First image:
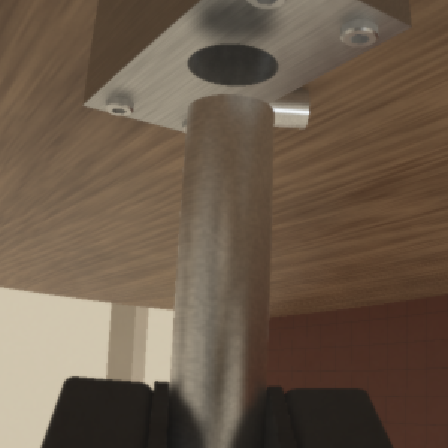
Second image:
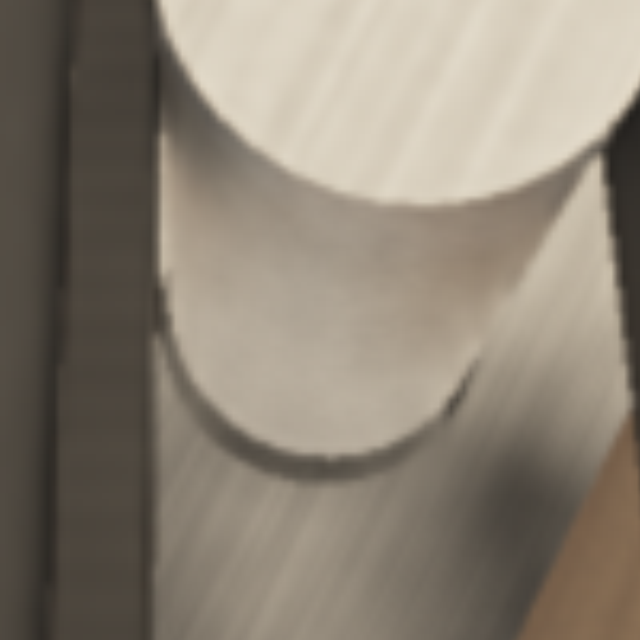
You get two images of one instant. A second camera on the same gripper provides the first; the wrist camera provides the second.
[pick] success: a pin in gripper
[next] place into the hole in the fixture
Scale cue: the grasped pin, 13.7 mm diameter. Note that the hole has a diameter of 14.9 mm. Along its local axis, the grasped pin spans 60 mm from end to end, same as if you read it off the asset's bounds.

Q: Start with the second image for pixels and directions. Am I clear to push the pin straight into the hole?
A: Yes. It's lined up and straight, so slide it straight in.
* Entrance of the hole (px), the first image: (232, 66)
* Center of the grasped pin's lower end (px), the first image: (231, 112)
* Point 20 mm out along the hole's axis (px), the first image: (227, 183)
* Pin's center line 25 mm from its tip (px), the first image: (223, 270)
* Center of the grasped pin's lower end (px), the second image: (326, 293)
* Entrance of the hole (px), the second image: (320, 316)
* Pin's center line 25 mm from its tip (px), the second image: (352, 188)
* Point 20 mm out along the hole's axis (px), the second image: (336, 245)
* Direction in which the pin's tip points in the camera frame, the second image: [0.00, 0.38, 0.93]
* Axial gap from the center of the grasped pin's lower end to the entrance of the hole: 8.3 mm
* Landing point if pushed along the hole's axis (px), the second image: (320, 320)
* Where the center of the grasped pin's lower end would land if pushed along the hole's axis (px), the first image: (232, 65)
